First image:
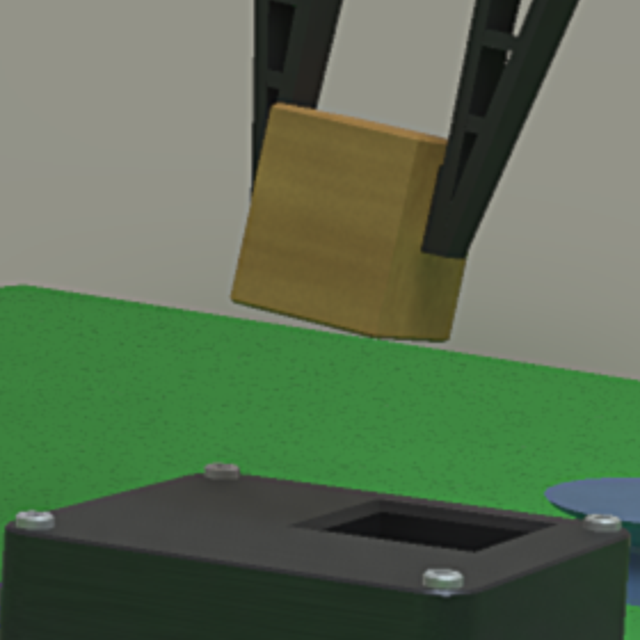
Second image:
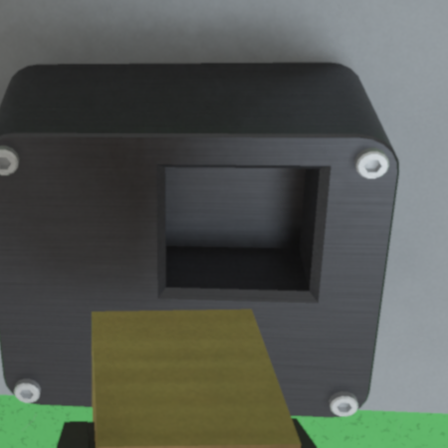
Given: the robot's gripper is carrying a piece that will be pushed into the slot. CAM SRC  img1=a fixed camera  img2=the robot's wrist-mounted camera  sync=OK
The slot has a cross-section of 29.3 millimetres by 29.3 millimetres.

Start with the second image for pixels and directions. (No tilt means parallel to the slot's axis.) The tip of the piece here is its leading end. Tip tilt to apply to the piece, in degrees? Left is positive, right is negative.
-7°
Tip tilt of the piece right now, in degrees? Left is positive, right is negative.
+7°
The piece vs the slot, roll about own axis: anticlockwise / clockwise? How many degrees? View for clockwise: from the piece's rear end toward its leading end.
2° clockwise
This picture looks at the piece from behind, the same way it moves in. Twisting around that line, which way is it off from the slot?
Clockwise.
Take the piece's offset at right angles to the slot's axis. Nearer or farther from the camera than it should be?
farther
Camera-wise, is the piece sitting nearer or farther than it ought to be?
farther
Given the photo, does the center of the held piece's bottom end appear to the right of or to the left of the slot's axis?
Left
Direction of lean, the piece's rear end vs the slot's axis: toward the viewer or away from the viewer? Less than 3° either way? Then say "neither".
Toward
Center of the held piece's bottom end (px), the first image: (339, 323)
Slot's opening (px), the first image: (424, 524)
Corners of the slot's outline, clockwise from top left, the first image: (300, 526), (382, 501), (545, 523), (469, 549)
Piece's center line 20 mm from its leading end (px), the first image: (366, 200)
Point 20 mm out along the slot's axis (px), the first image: (432, 400)
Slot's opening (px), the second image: (239, 235)
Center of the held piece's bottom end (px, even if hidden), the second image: (169, 374)
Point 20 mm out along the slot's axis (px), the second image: (248, 302)
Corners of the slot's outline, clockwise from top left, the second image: (164, 171), (321, 173), (310, 296), (165, 292)
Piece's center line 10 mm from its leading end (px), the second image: (176, 415)
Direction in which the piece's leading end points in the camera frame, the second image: [0.00, -0.32, 0.95]
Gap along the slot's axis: 31.3 mm
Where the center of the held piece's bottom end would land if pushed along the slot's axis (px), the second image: (169, 261)
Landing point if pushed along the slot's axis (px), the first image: (327, 519)
